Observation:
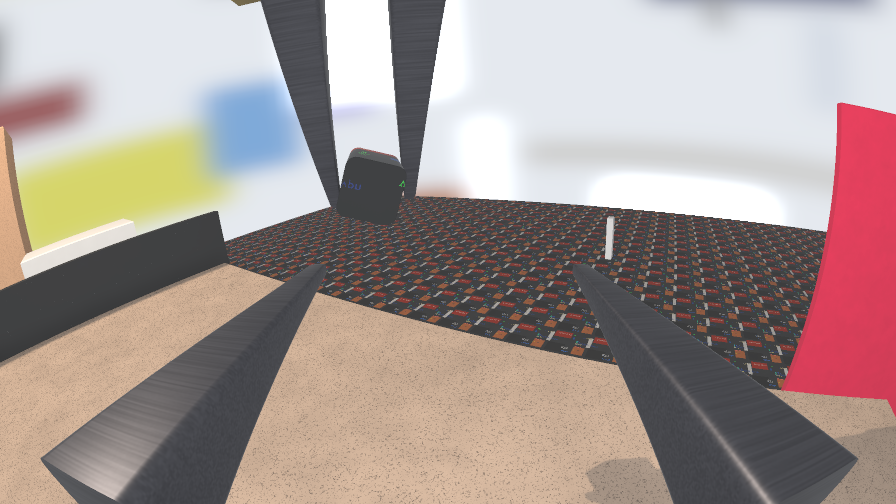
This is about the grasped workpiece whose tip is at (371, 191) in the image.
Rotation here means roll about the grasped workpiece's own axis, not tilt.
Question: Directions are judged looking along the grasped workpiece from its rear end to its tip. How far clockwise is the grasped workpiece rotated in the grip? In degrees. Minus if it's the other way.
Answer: -20
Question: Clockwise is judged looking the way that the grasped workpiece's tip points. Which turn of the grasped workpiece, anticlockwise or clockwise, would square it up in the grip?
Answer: Clockwise
